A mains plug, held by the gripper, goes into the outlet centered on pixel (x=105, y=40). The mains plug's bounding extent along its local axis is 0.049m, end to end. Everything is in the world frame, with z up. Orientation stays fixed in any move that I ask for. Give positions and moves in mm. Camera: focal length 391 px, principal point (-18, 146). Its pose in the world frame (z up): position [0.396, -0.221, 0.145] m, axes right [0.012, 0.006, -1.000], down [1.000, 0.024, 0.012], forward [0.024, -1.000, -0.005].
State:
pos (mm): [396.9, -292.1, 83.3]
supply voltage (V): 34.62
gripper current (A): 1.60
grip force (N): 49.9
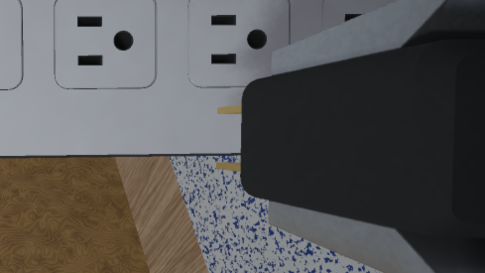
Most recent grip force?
49.9 N

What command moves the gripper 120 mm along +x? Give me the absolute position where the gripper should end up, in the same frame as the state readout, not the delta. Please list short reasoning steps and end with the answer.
Now at [396.9, -292.1, 83.3]
Move by [120.0, 0.0, 0.0]
x: 396.9 + 120.0 = 516.9
y: -292.1 + 0.0 = -292.1
z: 83.3 + 0.0 = 83.3
Answer: [516.9, -292.1, 83.3]

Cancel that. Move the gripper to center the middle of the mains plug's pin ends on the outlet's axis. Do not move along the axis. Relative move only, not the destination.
[-32.2, 0.0, 21.8]
